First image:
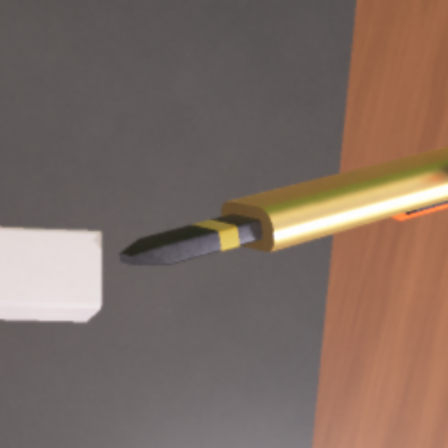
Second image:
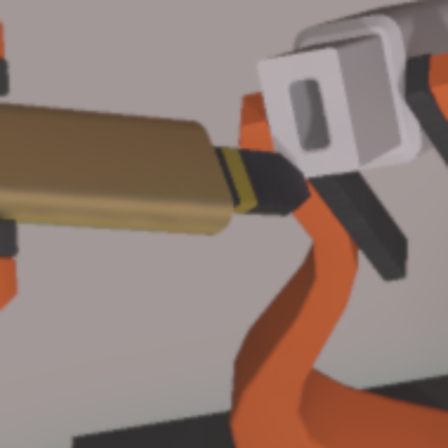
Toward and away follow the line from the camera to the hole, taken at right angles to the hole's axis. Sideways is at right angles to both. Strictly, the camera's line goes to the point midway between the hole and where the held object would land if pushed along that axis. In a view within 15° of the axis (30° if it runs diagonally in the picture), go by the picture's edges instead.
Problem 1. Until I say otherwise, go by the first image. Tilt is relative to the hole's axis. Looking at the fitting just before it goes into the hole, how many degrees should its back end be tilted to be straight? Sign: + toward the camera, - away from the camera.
+17°

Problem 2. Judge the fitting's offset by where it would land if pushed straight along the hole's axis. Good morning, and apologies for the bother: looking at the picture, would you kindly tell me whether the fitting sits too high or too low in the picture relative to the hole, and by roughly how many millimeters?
Too high, by 1.7 mm

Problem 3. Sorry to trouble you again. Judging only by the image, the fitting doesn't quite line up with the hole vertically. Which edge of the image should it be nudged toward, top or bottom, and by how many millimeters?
Bottom, 1.7 mm

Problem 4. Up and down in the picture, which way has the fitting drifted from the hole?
Up

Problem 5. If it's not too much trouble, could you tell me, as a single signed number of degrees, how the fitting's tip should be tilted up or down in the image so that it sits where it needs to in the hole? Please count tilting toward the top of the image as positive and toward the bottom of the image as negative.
+16°

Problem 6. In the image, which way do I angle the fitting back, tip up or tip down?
Tip up

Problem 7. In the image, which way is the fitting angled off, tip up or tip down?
Tip down

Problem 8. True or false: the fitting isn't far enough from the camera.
True

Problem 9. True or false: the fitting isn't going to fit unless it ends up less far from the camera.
False
